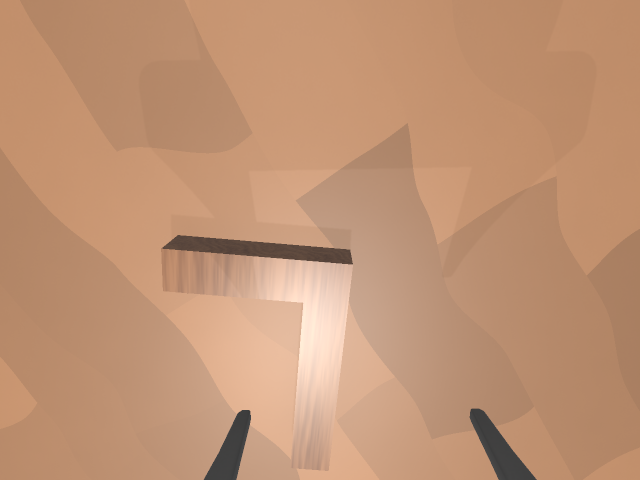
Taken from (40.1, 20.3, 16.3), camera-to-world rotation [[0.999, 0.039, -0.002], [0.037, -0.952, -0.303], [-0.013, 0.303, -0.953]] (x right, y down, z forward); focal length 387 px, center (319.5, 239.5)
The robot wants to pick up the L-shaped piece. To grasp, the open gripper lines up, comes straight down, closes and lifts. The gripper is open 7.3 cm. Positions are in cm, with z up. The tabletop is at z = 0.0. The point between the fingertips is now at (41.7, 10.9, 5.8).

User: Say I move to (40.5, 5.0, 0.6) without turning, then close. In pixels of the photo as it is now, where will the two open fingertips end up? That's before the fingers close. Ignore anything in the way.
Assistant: (248, 432) and (392, 432)

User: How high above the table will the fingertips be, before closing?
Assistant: 0.6 cm

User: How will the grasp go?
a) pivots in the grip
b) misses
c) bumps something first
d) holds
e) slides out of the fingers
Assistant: d

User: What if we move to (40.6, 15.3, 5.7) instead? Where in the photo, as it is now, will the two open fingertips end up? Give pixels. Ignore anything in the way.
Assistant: (212, 292) and (456, 289)

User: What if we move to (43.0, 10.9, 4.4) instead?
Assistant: (293, 389) and (492, 387)

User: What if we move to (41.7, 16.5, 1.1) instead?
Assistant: (269, 217) and (450, 214)
